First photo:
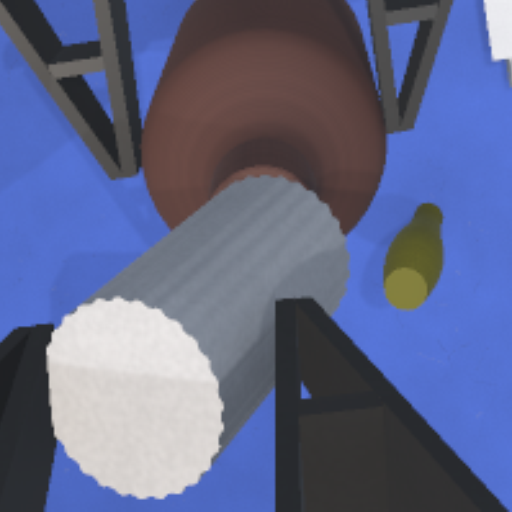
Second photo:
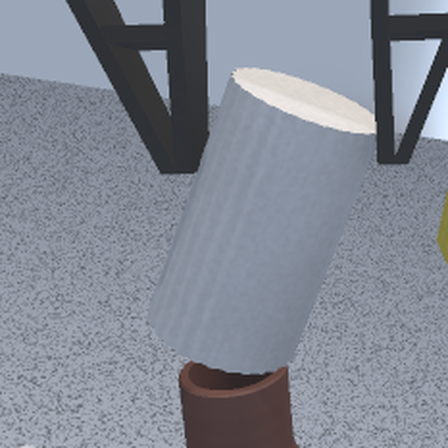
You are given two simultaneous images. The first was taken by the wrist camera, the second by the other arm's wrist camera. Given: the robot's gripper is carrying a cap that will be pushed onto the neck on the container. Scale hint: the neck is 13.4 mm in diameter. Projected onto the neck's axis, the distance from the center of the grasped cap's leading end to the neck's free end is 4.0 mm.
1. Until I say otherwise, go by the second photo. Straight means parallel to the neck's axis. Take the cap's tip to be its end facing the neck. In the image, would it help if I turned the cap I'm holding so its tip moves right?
Yes
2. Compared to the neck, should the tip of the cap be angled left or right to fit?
Right.
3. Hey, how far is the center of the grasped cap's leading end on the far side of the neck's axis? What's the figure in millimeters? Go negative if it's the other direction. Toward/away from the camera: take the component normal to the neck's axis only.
2.7
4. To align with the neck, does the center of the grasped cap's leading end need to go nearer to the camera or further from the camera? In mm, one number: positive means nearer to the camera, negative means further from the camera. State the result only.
2.7
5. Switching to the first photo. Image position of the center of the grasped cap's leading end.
[274, 254]
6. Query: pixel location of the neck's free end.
[261, 221]
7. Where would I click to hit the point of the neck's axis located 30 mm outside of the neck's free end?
[255, 343]
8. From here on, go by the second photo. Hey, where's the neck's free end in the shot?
[233, 367]
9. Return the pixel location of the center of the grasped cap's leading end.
[223, 329]
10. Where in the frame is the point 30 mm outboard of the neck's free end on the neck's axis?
[210, 134]
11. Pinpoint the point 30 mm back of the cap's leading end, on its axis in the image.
[303, 114]
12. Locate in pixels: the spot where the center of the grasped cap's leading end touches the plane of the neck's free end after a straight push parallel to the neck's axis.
[226, 358]
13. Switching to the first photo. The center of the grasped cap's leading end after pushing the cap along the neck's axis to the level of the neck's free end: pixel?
[274, 240]
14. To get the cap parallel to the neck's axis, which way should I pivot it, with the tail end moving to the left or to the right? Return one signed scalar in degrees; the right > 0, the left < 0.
24
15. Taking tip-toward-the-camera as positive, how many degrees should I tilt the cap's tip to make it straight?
-2 degrees
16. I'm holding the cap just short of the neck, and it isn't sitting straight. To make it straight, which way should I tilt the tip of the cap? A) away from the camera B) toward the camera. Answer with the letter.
A
